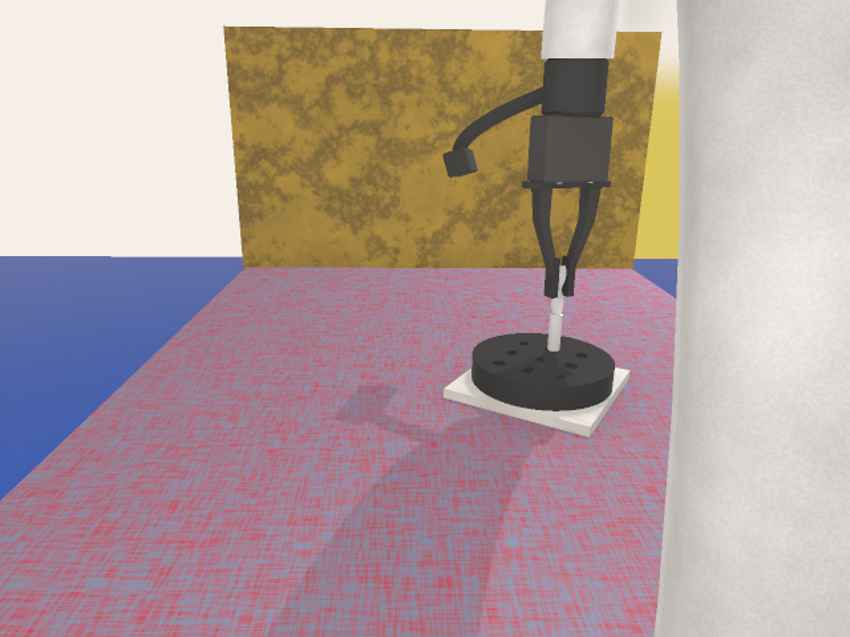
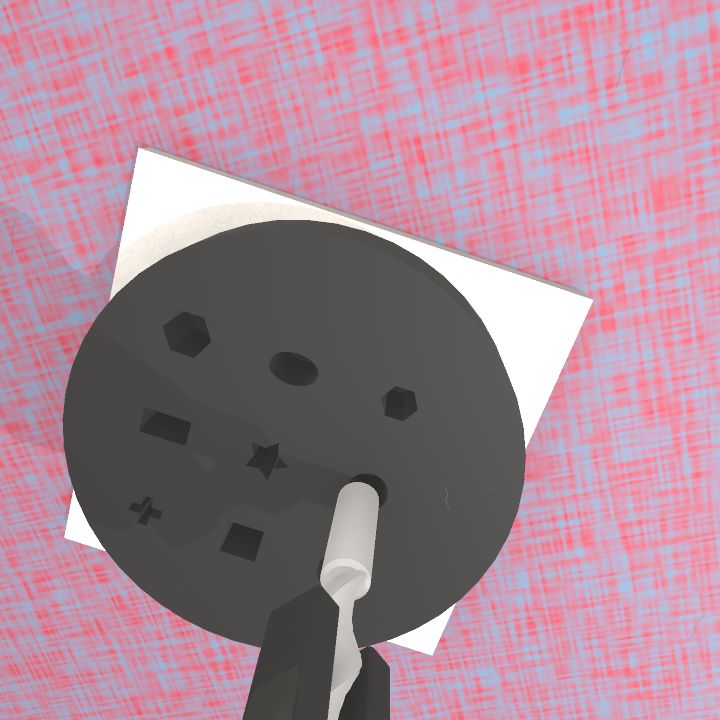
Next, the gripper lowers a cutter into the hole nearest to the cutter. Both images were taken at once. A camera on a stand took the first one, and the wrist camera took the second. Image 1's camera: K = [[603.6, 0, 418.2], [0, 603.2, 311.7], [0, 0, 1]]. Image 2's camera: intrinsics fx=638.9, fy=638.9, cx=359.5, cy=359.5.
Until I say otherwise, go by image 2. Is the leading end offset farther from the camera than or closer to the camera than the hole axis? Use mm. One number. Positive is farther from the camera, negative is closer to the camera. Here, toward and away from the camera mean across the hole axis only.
2.3

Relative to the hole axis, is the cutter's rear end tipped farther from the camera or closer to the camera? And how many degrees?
0°

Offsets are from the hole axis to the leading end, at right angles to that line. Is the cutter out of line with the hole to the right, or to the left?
left
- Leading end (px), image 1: (553, 350)
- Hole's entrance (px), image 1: (551, 349)
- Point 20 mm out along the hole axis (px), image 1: (552, 330)
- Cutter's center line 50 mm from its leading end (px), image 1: (557, 303)
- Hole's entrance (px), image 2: (366, 492)
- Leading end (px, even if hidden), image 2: (358, 498)
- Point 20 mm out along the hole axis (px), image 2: (361, 530)
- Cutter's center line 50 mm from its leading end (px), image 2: (340, 613)
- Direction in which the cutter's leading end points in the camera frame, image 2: [0.08, -0.31, 0.95]
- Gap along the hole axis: 0.2 mm
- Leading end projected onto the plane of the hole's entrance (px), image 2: (358, 498)
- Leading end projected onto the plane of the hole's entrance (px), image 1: (553, 350)
